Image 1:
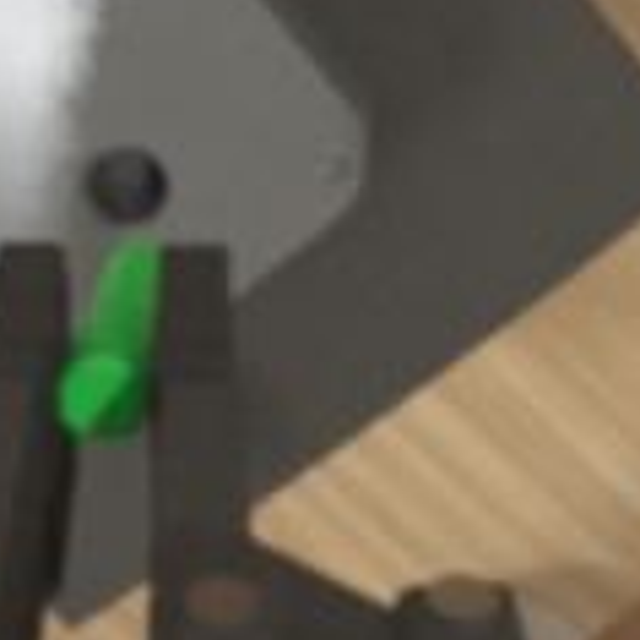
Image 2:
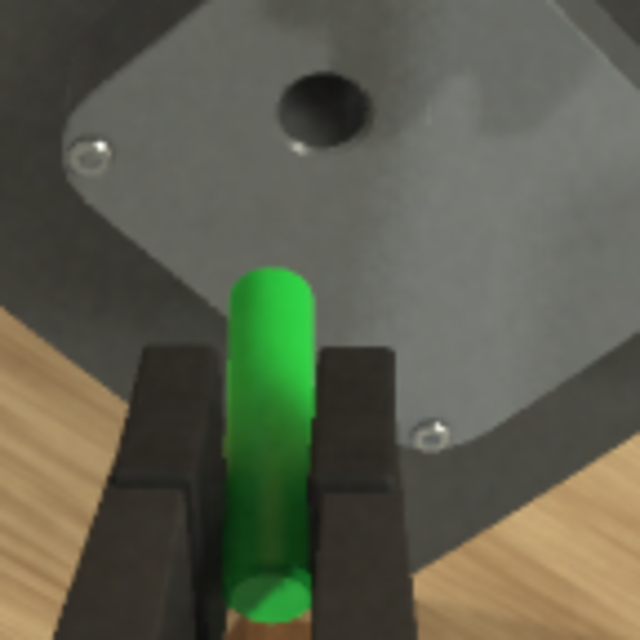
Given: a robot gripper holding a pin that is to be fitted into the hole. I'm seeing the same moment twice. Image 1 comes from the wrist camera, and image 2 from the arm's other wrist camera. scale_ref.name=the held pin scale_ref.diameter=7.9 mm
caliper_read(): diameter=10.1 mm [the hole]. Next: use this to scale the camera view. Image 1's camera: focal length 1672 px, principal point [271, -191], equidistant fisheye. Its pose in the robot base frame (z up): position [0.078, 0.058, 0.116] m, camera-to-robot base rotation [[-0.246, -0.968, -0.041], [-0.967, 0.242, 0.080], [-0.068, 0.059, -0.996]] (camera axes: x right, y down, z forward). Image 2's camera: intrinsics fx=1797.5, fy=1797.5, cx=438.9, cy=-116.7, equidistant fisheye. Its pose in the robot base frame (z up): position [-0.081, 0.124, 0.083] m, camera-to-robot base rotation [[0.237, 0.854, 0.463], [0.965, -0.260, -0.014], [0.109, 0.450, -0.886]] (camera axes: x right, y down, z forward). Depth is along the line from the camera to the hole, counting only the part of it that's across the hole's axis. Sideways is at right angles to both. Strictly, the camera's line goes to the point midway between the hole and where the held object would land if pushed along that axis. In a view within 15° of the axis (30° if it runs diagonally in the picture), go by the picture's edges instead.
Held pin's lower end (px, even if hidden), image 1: [146, 274]
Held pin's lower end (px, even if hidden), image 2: [271, 293]

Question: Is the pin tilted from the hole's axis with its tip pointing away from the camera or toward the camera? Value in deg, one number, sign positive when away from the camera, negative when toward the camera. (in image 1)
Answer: 3

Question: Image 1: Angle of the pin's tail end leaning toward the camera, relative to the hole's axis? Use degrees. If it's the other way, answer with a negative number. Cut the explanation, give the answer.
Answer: 3

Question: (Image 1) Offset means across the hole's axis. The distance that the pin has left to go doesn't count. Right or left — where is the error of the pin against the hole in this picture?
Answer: Right

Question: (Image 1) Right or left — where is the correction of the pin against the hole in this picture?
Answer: Left
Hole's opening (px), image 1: [127, 187]
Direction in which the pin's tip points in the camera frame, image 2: [-0.07, -0.48, 0.87]
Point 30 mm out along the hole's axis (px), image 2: [340, 288]
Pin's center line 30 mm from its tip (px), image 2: [270, 529]
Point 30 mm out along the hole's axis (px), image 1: [85, 265]

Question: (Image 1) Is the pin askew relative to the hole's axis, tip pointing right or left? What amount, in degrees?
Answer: Left, 1 degree
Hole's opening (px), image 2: [323, 114]
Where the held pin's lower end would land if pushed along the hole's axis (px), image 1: [181, 192]
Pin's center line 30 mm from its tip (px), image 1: [112, 372]
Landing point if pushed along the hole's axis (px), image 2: [262, 114]
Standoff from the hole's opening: 31 mm

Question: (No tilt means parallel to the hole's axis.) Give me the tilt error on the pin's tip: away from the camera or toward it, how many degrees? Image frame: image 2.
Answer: Toward the camera, 2°

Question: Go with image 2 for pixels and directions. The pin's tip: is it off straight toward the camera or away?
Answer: Toward, by 2°.
